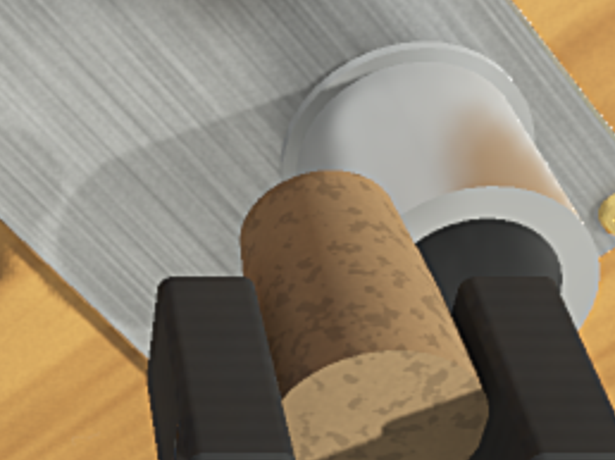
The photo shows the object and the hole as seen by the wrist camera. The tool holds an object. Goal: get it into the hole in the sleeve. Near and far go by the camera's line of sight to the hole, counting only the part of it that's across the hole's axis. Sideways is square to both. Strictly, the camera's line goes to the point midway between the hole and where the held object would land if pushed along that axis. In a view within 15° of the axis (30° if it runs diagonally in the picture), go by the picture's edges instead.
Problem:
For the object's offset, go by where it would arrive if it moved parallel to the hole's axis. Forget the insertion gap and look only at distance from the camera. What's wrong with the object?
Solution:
Too close to the camera.

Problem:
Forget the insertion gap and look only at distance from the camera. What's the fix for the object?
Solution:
Move it away from the camera.

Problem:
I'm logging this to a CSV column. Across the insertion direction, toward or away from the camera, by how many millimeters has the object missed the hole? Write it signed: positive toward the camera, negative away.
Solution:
19.0

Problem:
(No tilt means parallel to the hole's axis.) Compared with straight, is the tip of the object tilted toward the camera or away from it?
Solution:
The tip is tilted 6° toward the camera.

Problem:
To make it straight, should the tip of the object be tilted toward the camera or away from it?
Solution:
The tip should be tilted 6° away from the camera.

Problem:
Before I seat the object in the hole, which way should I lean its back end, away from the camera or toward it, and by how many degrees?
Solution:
Toward the camera, by 6 degrees.

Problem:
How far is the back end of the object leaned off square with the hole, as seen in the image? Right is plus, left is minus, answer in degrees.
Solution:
-2°

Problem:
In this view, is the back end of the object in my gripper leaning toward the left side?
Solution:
Yes

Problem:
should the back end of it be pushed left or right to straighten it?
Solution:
right

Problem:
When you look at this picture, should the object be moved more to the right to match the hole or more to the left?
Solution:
right

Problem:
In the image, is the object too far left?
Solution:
Yes

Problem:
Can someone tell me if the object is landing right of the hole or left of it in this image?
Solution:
It's landing left of it.
